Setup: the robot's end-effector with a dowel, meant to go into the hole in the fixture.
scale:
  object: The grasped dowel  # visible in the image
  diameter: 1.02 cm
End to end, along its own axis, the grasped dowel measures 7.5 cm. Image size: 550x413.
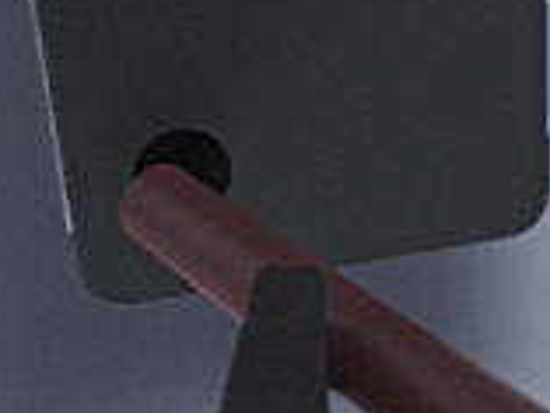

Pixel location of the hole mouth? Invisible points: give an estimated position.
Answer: [182, 174]
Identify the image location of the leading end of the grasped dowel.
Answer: [154, 202]
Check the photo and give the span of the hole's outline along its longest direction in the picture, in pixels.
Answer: 101
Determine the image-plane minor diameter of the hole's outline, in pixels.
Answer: 90
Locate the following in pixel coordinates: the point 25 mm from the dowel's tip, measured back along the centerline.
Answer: [263, 279]
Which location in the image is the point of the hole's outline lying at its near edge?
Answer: [169, 130]
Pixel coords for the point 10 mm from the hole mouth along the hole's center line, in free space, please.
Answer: [193, 206]
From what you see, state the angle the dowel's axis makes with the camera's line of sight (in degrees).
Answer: 35
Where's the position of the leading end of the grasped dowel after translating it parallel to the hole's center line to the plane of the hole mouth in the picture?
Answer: [147, 176]
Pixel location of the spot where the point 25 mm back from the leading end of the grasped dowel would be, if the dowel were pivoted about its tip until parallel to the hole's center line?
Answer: [181, 297]
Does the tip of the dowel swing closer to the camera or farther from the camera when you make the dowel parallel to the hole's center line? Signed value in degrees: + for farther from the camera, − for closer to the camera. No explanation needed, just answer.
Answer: 5
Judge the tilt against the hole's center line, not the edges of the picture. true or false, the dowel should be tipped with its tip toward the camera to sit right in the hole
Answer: false
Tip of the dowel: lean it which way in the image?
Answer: Right
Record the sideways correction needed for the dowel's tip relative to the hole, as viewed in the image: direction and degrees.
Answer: Right, 21°
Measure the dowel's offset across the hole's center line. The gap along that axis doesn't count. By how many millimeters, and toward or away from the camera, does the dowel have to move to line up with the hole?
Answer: 1.2 mm away from the camera.
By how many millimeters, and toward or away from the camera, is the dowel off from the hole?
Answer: 1.2 mm toward the camera.
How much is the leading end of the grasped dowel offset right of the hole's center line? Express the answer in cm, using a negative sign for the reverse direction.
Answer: -0.42
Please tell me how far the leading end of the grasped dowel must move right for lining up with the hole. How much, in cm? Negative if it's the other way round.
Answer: 0.42
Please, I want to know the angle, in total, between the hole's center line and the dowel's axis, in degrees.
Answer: 21
